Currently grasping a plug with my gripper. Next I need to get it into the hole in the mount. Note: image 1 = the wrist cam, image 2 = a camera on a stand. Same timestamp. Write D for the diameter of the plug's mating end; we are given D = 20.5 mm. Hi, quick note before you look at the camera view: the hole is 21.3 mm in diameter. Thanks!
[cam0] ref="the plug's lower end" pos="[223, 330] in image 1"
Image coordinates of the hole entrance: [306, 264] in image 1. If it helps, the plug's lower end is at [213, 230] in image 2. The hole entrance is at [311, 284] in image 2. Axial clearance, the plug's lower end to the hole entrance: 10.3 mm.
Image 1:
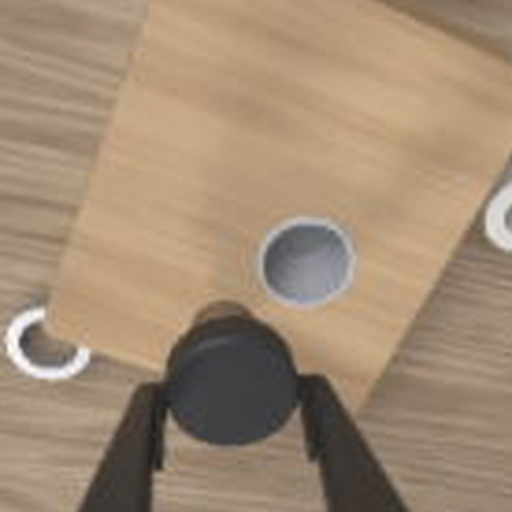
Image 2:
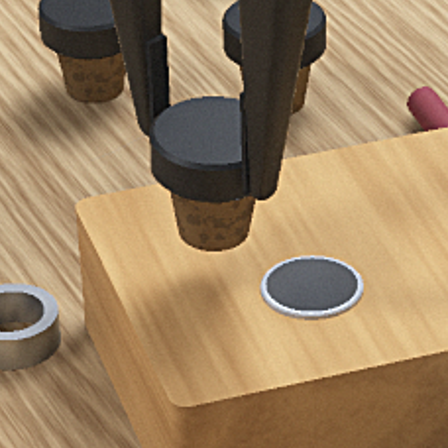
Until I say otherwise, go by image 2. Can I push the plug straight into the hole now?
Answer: No. Tilt the plug's back end 2.0° left and 2.2° away from the camera, pivoting on its leading end. Move the plug 22.2 mm right and 7.8 mm toward the camera. Then push it straight in.
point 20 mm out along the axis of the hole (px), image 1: [315, 304]
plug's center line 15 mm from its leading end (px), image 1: [228, 364]
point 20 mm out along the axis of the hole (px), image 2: [311, 211]
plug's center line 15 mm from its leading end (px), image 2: [213, 176]
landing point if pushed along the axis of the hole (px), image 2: [215, 267]
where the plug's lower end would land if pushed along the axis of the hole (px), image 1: [222, 309]
